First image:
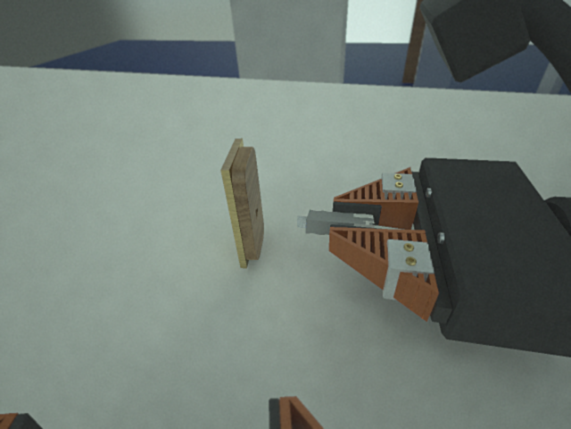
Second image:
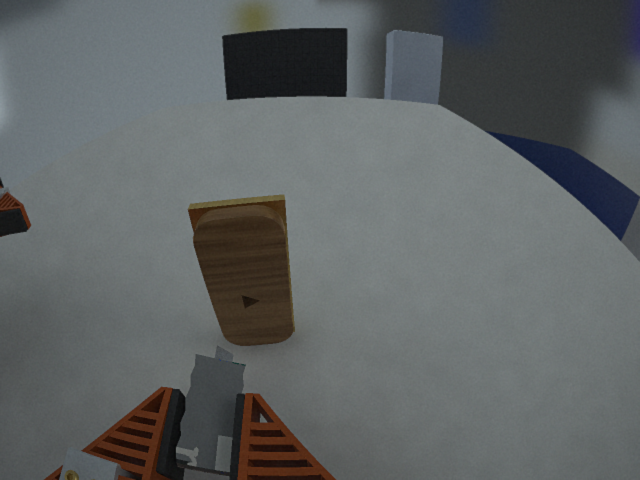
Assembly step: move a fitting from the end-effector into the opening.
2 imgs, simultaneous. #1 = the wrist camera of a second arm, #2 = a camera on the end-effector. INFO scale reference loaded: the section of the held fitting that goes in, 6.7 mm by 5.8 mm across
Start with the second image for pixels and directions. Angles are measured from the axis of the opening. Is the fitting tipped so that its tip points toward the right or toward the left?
Its tip points toward the right.

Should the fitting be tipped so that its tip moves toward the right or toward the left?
Its tip should move toward the left.

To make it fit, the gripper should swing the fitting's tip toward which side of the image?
Left

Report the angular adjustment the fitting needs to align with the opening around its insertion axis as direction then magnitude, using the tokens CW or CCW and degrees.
CCW 19

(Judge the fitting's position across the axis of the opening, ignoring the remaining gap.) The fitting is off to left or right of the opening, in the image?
Left

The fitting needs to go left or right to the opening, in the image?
Right

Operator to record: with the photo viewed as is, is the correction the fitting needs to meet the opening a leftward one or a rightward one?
Rightward
